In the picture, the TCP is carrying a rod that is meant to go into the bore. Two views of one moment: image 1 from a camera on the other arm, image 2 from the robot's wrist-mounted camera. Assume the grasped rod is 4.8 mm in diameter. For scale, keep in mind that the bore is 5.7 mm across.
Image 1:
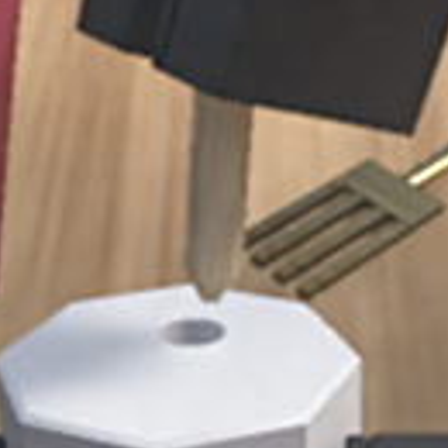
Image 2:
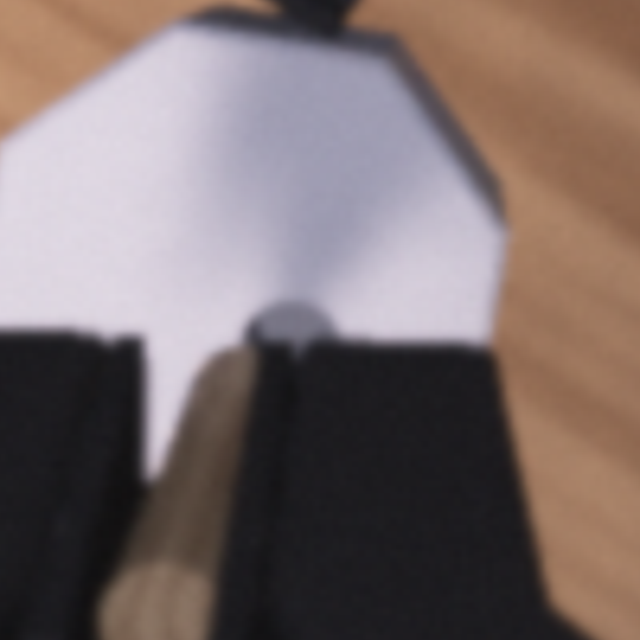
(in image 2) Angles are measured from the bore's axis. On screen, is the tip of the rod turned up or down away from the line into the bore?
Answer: up
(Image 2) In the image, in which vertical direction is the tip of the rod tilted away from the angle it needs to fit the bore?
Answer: Up
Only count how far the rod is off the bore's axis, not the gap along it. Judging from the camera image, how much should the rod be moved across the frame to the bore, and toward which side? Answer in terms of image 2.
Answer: 2.2 mm toward the right
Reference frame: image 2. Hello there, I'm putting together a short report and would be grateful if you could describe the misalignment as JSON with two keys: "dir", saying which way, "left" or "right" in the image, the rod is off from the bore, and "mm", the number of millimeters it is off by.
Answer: {"dir": "left", "mm": 2.2}
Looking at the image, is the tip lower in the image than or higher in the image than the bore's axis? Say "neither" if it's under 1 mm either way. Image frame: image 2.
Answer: neither
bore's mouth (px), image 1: (192, 332)
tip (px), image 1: (209, 299)
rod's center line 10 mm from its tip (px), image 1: (218, 181)
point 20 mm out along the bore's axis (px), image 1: (185, 99)
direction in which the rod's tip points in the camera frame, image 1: [-0.09, 0.95, 0.29]
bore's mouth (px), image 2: (291, 353)
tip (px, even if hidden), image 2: (242, 375)
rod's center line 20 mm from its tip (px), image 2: (201, 507)
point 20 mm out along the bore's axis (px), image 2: (260, 432)
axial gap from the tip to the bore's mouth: 3.6 mm
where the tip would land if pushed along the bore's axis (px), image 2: (248, 363)
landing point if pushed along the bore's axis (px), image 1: (210, 340)
